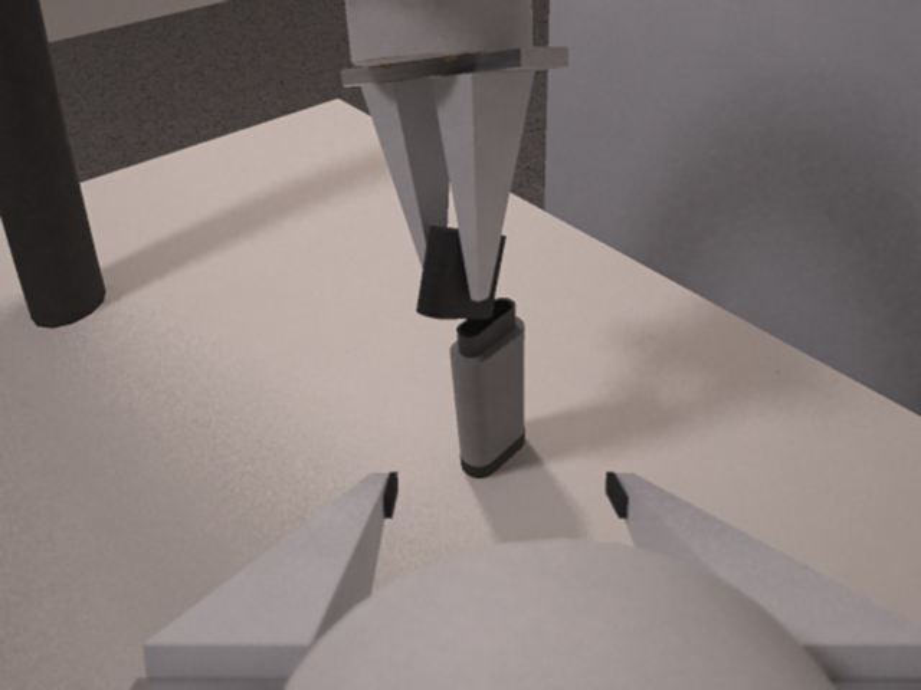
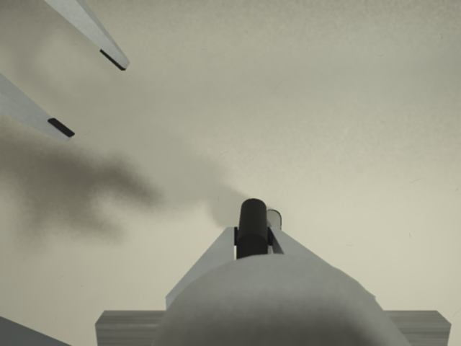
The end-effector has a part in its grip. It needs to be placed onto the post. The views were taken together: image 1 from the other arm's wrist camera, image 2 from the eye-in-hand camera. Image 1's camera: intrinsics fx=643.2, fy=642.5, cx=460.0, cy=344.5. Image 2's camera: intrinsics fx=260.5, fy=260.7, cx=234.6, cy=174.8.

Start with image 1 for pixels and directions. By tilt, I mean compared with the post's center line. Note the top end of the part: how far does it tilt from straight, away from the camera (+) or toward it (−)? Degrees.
27°

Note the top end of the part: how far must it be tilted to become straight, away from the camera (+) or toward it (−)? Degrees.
-27°

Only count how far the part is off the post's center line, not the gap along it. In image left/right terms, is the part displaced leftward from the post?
Yes

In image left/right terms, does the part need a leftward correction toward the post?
No

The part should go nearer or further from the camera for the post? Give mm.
Further, 11.9 mm.

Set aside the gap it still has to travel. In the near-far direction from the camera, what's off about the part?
It's too near the camera.

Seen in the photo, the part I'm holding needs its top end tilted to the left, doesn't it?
Yes
